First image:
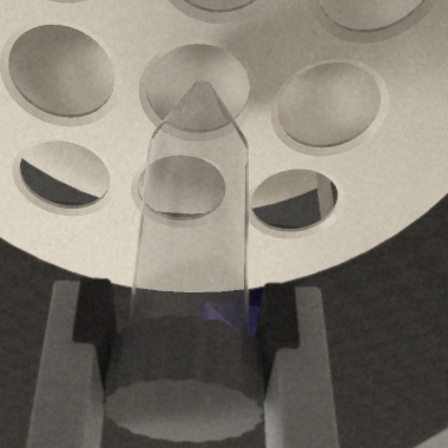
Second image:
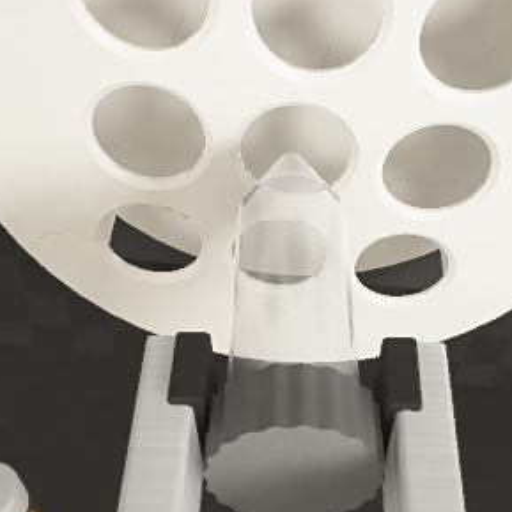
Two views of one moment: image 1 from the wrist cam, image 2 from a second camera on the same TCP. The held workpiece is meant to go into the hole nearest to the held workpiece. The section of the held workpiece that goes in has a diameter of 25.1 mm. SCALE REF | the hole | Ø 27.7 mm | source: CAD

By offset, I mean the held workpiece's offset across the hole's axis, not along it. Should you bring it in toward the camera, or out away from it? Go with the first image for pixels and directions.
Out away from it
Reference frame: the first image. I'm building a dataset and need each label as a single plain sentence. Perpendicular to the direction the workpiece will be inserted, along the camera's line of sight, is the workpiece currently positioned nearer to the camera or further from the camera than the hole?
It is positioned nearer to the camera.
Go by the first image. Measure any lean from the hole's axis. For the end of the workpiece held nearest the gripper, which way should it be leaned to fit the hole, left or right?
right
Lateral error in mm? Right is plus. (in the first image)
1 mm
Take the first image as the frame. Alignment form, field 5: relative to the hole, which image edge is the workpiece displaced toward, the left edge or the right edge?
Right edge
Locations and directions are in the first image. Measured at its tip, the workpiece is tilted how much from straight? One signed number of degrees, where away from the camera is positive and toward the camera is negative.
-4.3°
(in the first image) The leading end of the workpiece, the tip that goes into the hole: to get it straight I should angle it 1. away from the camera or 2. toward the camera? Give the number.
1
